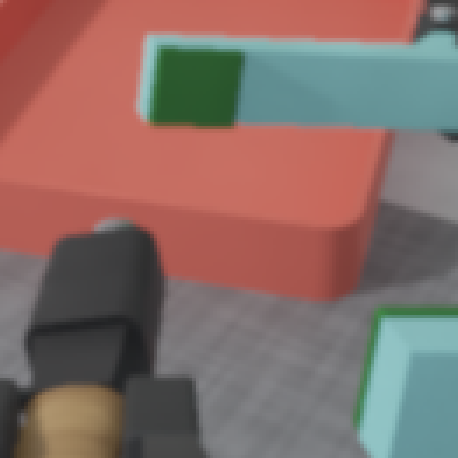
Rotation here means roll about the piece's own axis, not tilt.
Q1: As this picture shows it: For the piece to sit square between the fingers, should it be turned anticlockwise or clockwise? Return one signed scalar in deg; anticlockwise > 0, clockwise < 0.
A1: -11

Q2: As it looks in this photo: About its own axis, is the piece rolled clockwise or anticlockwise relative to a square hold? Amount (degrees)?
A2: anticlockwise, 11°
